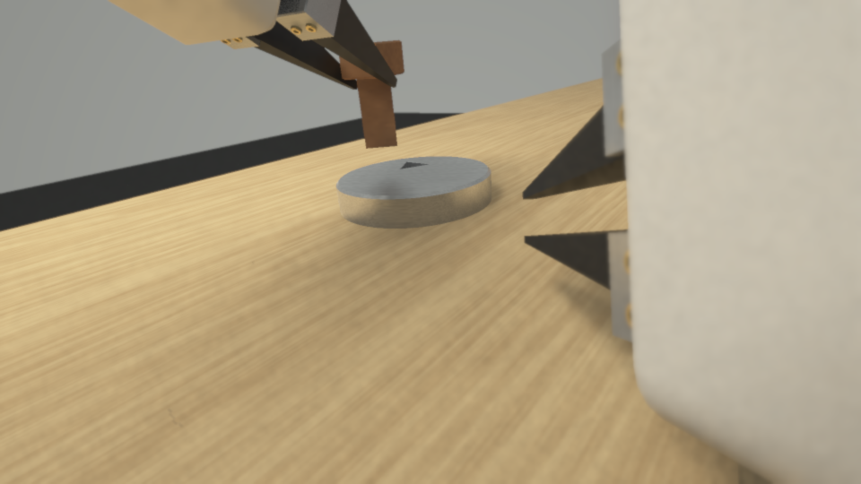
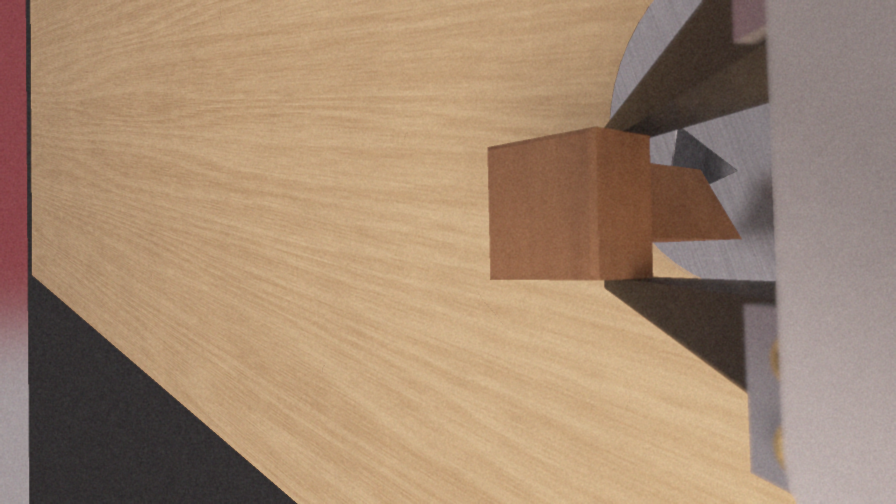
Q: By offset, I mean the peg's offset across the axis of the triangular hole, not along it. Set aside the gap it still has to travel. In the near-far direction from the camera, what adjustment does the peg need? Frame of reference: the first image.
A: Move it farther from the camera.

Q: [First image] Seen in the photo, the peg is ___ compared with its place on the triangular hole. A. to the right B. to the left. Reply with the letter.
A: B

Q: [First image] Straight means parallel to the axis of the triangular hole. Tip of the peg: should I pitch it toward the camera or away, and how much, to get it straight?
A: Toward, 2°
